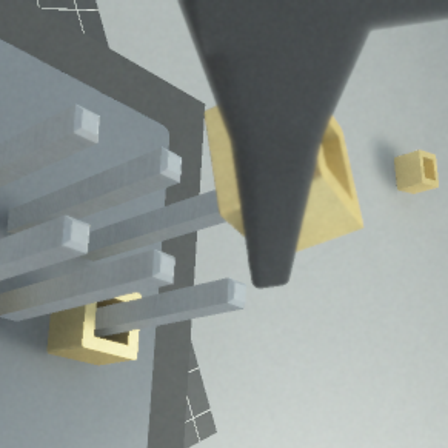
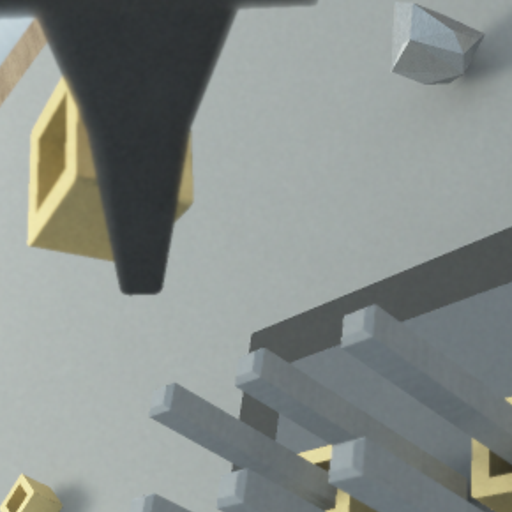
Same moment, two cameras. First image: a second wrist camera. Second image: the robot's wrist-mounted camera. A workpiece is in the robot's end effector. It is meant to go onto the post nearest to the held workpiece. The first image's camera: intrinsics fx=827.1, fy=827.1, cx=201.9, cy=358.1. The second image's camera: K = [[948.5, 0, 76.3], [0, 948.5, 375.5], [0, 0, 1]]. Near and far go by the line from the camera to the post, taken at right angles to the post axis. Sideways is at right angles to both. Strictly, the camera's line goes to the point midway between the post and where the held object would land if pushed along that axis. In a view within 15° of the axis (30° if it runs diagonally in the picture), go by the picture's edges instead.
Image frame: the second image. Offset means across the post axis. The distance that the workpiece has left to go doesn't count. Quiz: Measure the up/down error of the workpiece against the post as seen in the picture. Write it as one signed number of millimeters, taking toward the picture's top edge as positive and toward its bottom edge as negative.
+1 mm
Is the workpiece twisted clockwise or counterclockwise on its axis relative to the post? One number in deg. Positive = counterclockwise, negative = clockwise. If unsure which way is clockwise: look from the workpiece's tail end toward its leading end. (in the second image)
-1
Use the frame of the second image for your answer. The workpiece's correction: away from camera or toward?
Toward the camera.
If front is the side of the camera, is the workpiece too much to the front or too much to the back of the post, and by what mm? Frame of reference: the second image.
Too much to the back, 1 mm.
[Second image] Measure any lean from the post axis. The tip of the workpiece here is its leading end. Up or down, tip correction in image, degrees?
Down 21°
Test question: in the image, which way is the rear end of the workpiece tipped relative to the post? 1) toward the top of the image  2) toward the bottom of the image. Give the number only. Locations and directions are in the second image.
2
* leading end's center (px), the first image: [238, 188]
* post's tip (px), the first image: [79, 233]
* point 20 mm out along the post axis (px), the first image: [142, 211]
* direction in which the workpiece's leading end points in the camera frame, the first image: [-0.87, 0.27, 0.41]
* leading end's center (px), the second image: [161, 177]
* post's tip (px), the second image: [353, 322]
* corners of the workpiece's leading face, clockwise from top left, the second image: [190, 79], [195, 203], [134, 268], [132, 155]
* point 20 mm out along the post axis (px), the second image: [273, 266]
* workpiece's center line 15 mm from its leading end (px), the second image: [67, 156]
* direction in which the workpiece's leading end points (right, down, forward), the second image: [0.94, 0.13, 0.33]
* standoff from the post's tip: 45 mm
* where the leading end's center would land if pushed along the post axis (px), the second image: [353, 314]
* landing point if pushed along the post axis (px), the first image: [79, 241]
